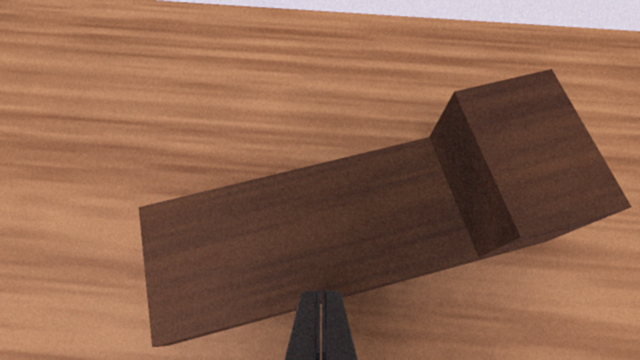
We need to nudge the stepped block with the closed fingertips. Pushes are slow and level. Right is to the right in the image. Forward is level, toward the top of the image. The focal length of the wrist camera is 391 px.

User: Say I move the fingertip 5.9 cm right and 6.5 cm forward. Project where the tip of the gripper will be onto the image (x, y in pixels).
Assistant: (494, 98)

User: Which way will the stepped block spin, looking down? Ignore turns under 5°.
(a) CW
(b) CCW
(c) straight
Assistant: c

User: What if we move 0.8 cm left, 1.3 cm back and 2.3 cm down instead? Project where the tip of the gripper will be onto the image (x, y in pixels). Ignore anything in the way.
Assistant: (294, 344)

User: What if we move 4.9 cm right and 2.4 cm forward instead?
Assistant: (484, 214)

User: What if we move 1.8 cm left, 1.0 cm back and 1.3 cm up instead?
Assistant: (245, 335)
